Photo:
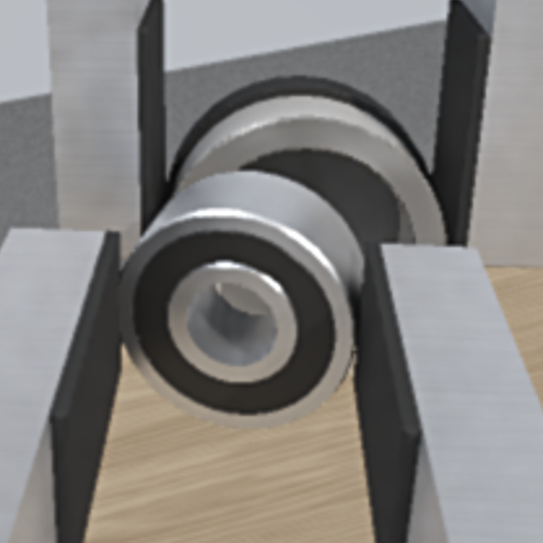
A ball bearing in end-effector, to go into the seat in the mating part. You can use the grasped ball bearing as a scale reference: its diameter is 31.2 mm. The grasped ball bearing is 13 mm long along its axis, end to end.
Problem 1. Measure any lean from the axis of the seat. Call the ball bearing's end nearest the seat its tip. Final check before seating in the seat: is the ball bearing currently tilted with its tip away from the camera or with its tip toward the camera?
It is tilted with its tip 5° toward the camera.
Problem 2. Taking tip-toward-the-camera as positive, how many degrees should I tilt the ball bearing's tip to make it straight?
-5 degrees
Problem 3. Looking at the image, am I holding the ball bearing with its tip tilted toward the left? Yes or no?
No
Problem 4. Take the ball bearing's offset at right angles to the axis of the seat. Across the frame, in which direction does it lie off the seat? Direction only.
left
